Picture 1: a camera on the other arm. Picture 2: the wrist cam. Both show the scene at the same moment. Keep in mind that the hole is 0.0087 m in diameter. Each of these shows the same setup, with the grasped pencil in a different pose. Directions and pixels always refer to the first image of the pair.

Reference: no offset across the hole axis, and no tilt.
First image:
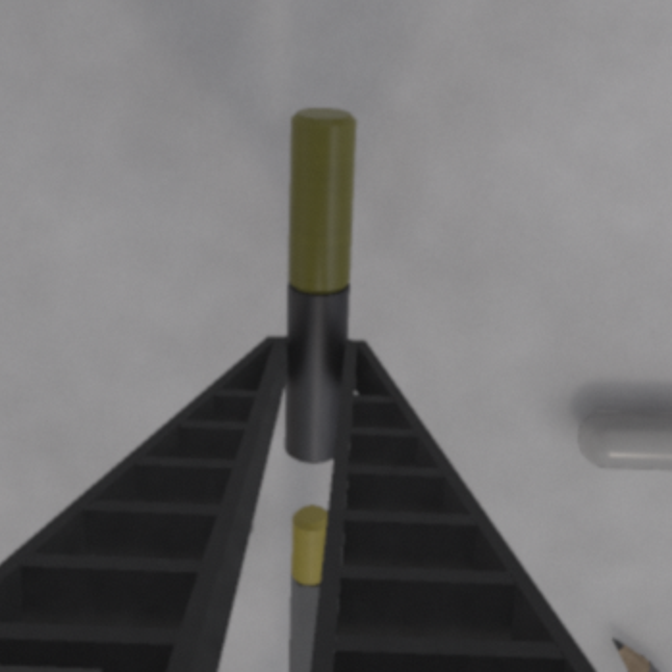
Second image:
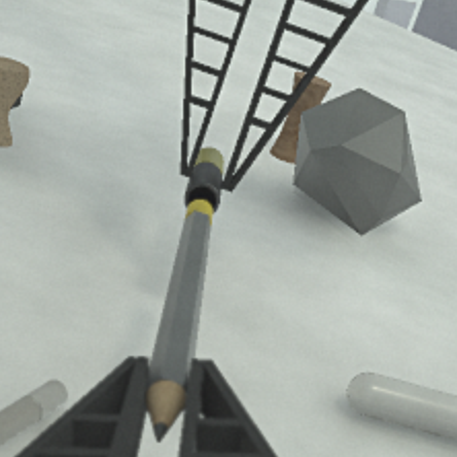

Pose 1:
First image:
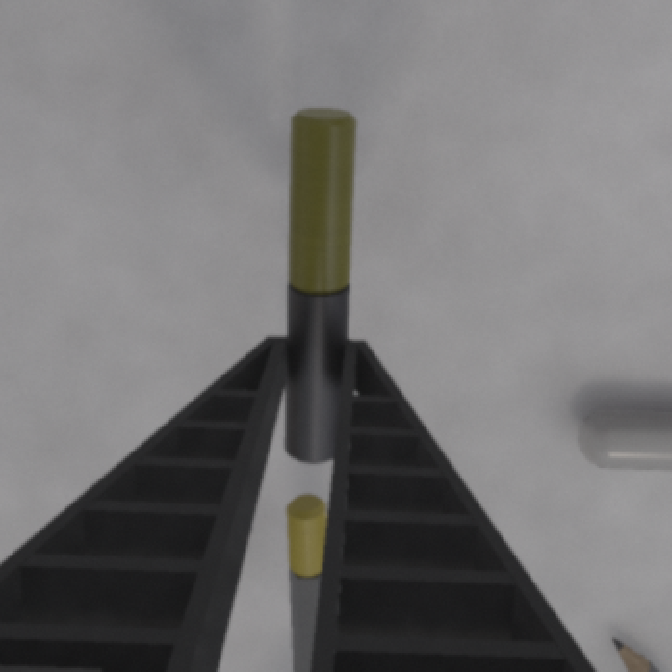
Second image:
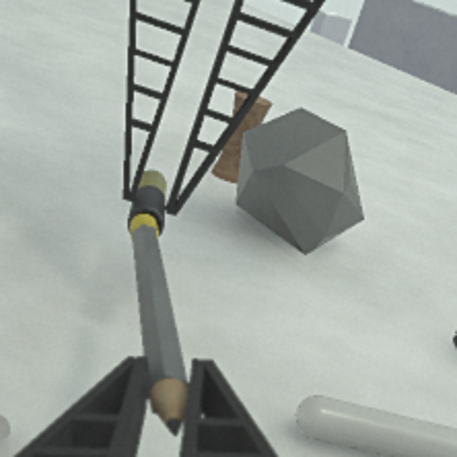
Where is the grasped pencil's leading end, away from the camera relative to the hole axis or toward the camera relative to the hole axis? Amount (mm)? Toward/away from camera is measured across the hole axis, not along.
2.0 mm toward

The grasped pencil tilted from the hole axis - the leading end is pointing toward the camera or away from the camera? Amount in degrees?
2.4° away

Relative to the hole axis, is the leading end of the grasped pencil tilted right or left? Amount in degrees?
3.2° left

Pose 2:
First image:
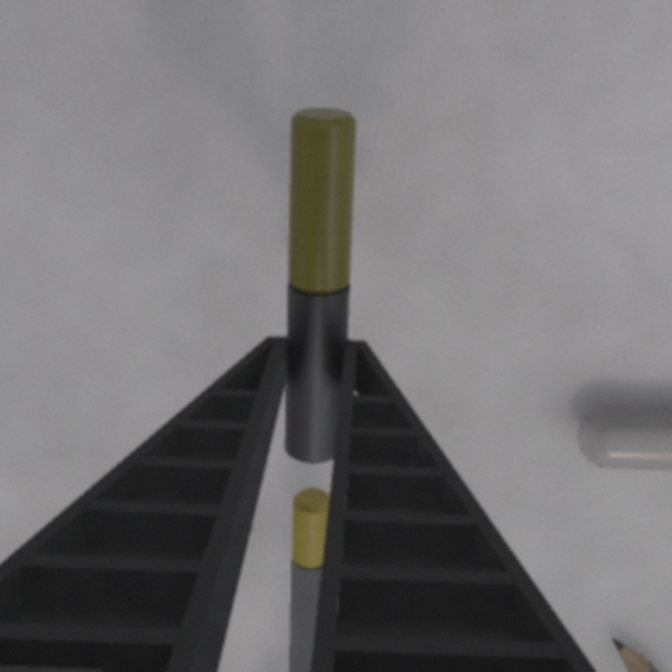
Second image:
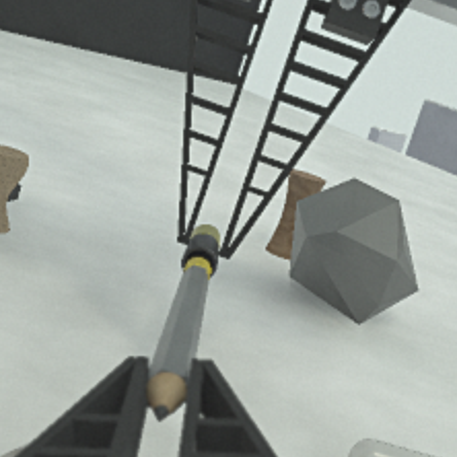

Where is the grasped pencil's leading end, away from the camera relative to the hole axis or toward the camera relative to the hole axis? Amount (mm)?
0.1 mm away

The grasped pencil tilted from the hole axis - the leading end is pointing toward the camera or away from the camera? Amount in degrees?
0.0°

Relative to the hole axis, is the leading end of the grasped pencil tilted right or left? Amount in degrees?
0.0°

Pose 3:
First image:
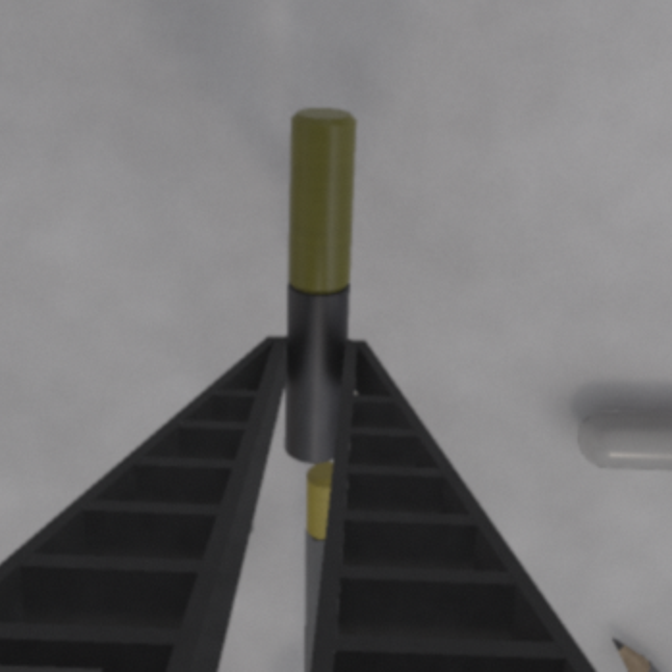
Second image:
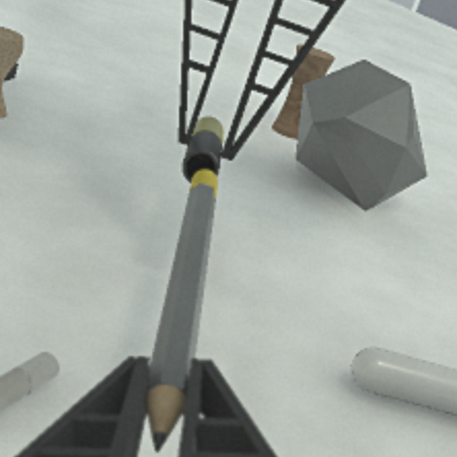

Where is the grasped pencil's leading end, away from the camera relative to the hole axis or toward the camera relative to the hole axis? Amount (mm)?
1.8 mm away

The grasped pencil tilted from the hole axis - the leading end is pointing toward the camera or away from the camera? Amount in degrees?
3.5° toward

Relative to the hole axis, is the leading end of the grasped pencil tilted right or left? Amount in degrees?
0.8° left

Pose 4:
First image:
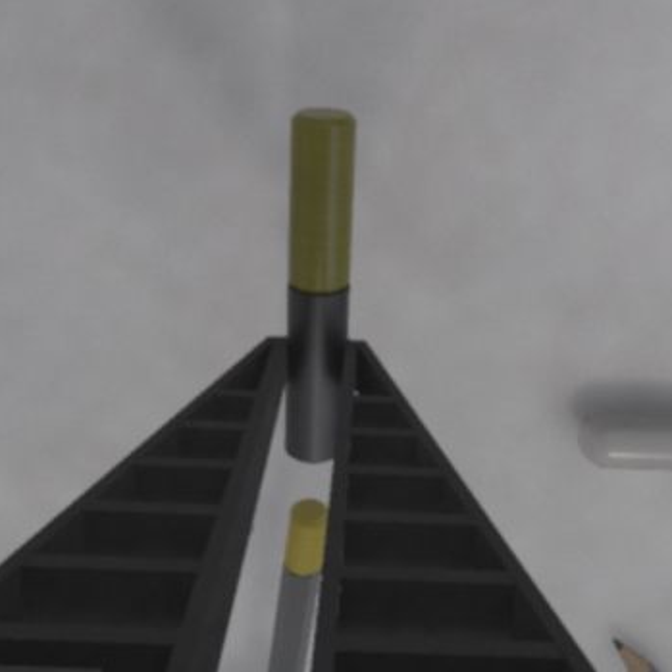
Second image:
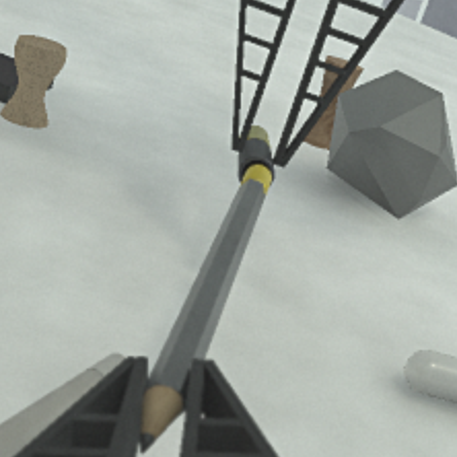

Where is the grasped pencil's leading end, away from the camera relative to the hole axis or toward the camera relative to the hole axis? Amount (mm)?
1.8 mm toward

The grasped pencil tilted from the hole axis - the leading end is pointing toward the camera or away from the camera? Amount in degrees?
7.9° toward

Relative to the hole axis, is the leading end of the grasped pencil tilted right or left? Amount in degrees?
5.3° right

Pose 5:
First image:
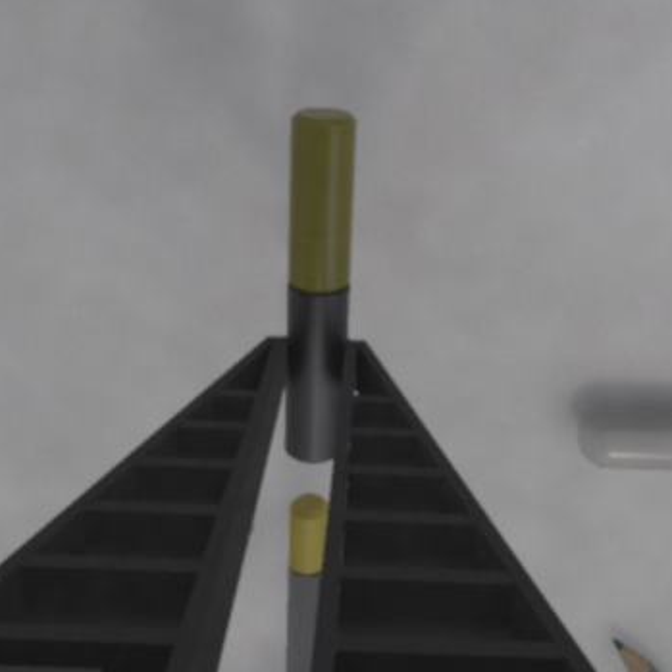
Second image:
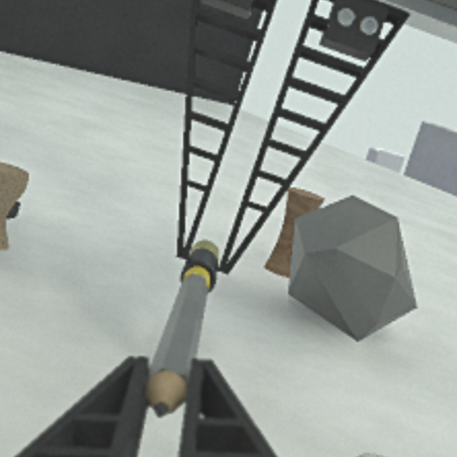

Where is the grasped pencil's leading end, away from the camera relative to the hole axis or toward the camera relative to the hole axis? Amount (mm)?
1.3 mm toward

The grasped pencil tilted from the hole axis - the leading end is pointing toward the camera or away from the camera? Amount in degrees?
0.0°

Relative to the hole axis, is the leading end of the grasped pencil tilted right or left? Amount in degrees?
0.0°
